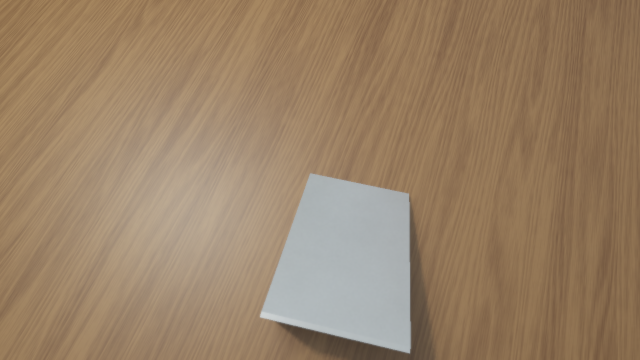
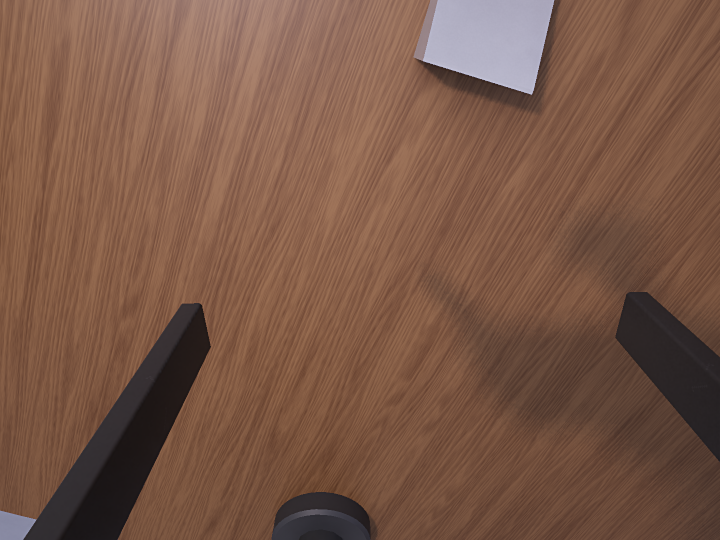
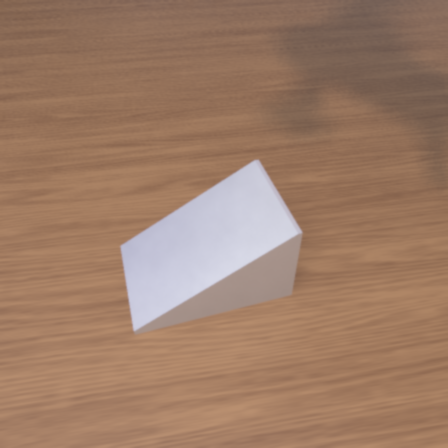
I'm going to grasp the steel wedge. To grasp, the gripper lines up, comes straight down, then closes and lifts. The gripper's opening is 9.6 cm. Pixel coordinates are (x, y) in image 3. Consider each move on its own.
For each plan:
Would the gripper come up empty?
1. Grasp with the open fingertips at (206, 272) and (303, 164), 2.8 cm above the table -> Yes
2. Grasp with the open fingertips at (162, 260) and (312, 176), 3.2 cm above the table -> Yes
